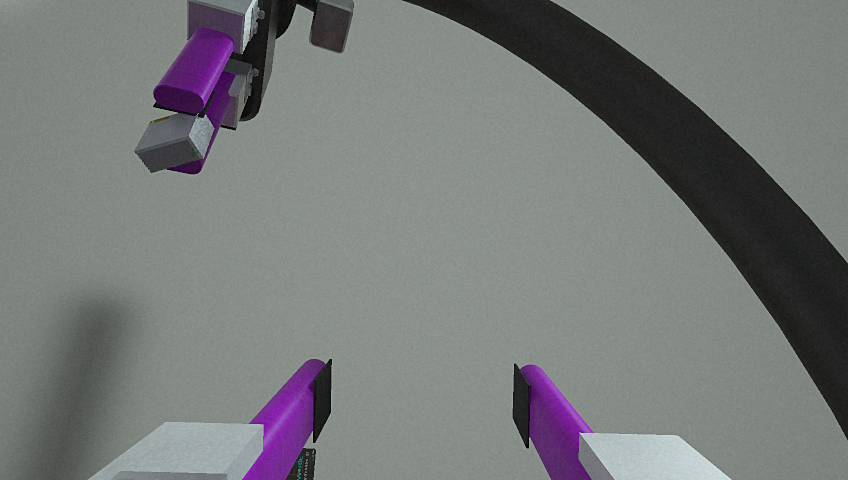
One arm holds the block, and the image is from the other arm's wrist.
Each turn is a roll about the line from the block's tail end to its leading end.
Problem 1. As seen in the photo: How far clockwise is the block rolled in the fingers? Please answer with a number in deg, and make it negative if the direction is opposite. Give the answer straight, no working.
-31
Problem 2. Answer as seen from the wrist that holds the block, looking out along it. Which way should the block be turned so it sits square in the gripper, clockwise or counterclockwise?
Counterclockwise
